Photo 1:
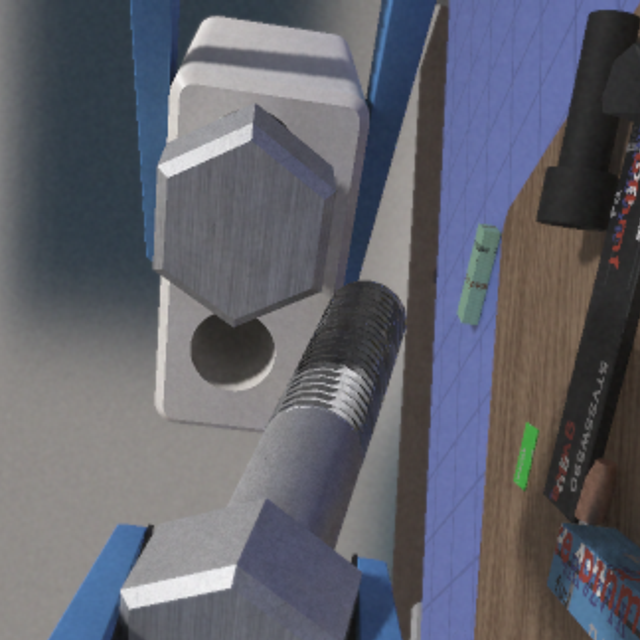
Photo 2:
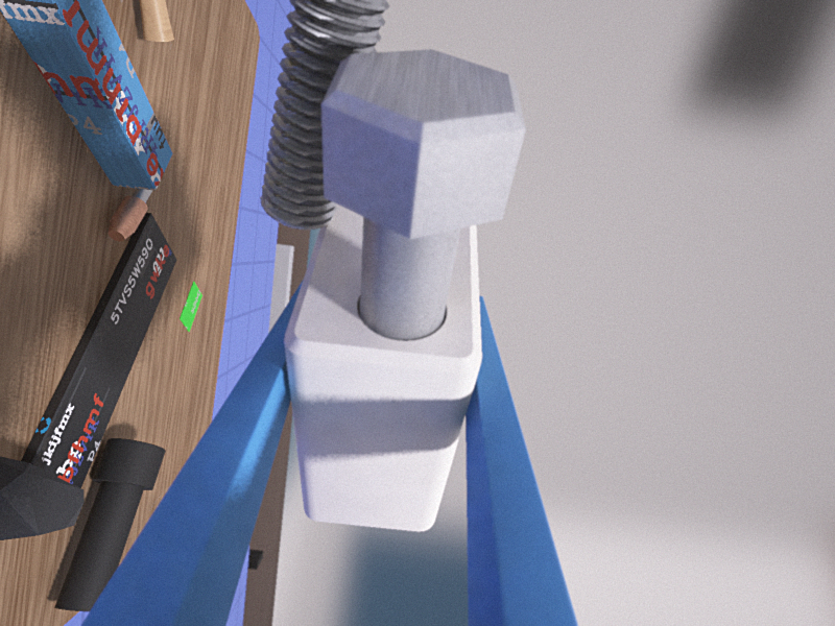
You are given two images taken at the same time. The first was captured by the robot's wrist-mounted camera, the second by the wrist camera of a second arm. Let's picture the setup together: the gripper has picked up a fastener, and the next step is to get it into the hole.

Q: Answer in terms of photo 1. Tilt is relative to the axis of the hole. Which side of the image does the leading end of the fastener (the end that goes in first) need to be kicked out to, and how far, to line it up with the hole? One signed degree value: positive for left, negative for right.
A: 13°
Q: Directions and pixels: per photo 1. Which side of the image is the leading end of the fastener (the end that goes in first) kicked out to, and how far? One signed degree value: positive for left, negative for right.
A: -13°
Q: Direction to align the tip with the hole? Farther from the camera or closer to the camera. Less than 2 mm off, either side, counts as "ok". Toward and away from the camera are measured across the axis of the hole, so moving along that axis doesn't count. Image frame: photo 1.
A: farther
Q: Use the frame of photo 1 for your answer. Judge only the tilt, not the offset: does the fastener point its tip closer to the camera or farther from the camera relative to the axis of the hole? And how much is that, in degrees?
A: closer, 1°
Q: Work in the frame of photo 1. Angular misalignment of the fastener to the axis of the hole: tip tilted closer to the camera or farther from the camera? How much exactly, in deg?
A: closer, 1°
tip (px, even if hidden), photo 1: [366, 319]
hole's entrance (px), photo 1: [232, 351]
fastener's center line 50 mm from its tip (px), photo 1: [326, 416]
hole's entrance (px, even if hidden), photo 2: [414, 202]
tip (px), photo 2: [297, 209]
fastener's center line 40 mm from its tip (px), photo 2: [328, 57]
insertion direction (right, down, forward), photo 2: [-0.10, 0.71, 0.70]
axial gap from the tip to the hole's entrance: 2.2 mm
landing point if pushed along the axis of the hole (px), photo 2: [298, 215]
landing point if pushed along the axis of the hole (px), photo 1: [365, 315]
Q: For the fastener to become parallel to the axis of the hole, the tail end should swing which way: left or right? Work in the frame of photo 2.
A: left
